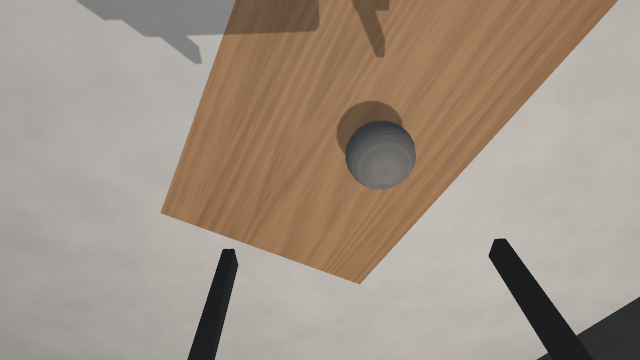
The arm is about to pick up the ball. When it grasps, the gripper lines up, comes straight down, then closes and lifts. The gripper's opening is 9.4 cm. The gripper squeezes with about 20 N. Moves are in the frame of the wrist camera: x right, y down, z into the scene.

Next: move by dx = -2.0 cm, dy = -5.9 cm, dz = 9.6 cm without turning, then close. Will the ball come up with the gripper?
No.

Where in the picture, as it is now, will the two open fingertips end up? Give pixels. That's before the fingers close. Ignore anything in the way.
[244, 134] and [384, 129]

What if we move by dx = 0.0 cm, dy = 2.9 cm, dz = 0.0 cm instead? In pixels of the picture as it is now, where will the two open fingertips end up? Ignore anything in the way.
[237, 332] and [489, 323]

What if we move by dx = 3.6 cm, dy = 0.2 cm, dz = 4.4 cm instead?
[329, 239] and [513, 232]

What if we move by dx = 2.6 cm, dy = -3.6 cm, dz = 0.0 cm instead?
[305, 159] and [558, 150]
